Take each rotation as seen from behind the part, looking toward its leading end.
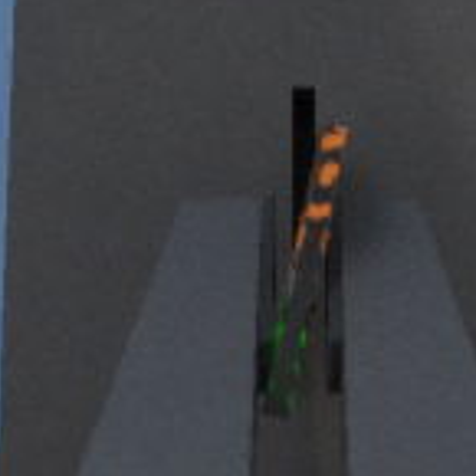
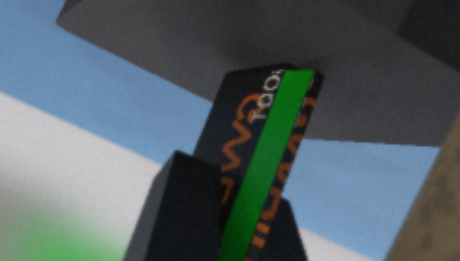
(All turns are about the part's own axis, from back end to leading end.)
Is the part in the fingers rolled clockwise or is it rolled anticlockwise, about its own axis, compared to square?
clockwise
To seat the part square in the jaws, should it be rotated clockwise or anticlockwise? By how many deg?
12 degrees anticlockwise
